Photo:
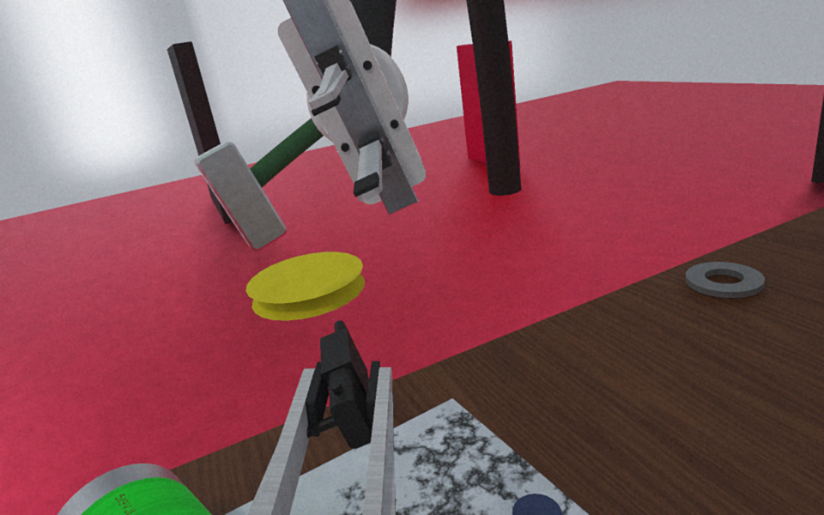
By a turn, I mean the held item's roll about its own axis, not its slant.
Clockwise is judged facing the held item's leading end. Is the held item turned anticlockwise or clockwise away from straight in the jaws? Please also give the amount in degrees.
Clockwise, 19°
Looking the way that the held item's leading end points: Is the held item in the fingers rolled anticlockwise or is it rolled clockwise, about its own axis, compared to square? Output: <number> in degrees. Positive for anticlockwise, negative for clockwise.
+19
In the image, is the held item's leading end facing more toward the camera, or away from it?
Away
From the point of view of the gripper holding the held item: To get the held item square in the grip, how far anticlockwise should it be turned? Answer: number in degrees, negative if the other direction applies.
-19
